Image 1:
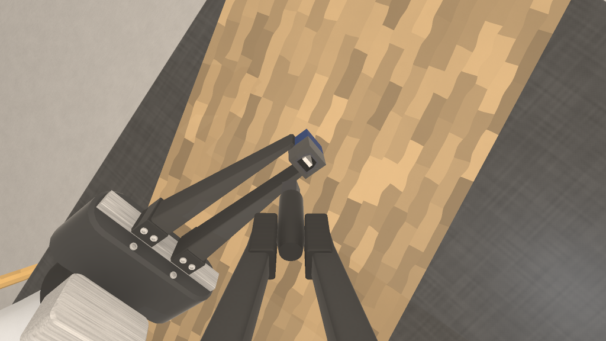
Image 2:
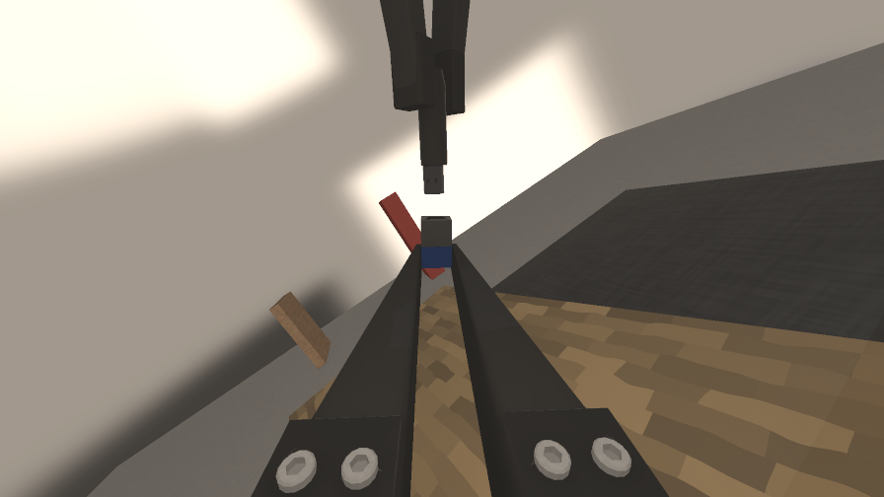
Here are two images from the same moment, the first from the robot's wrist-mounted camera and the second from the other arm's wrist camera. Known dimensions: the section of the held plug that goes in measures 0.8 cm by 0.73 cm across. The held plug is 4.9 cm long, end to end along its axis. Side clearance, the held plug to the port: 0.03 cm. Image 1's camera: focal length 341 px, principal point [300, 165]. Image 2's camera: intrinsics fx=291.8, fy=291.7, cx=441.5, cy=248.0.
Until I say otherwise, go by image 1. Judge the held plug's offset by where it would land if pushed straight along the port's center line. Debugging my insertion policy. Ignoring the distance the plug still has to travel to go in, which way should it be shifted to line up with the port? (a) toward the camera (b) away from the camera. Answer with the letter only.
a
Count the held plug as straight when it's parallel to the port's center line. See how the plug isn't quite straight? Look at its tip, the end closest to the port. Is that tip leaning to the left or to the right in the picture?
Right
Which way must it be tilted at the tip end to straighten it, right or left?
left
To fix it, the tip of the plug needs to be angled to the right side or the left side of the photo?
It needs to be angled to the left side.
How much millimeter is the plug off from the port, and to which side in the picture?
9.7 mm to the left
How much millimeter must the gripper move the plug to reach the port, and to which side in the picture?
9.7 mm to the right
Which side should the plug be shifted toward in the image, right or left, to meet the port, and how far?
Right, 9.7 mm
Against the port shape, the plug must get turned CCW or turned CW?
CCW
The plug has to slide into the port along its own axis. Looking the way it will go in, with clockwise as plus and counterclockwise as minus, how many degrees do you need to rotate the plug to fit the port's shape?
-19°
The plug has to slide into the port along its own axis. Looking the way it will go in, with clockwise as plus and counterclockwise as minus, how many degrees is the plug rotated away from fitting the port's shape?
+19°
